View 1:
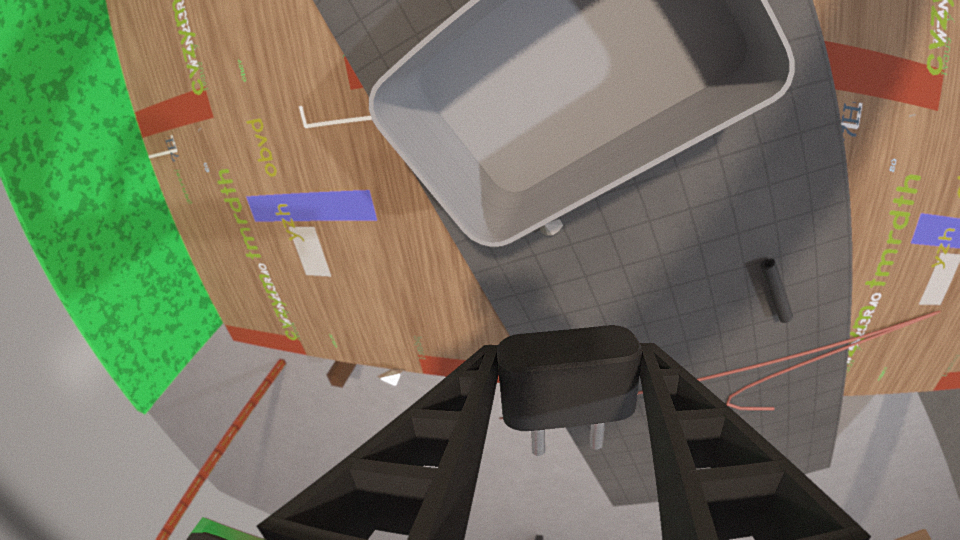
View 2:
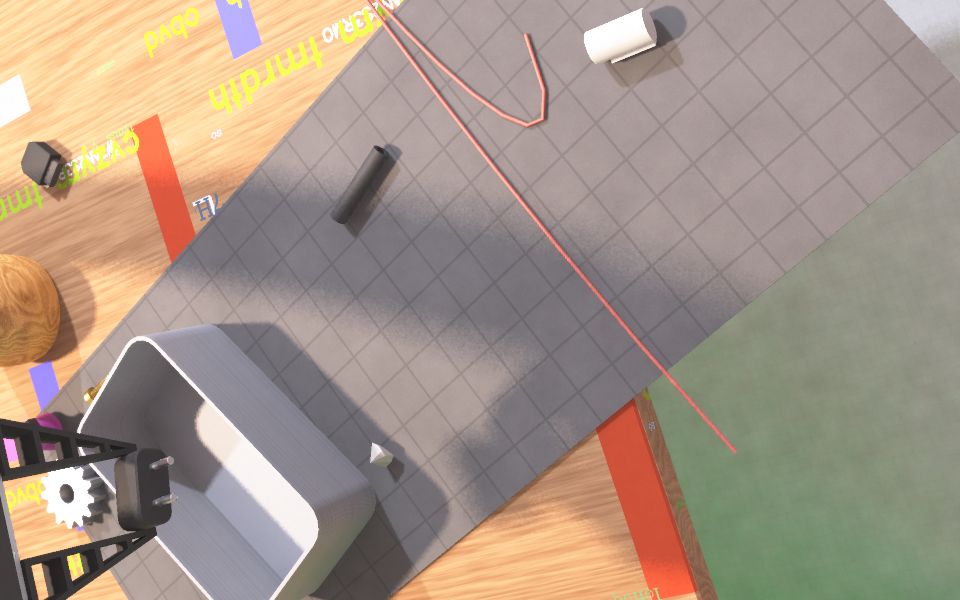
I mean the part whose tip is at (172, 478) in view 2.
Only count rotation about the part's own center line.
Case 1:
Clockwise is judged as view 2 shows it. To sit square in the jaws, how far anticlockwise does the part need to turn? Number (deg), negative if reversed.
10
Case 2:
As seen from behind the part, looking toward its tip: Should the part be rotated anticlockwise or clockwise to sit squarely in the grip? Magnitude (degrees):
clockwise, 10 degrees
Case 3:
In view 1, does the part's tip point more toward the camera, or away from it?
away
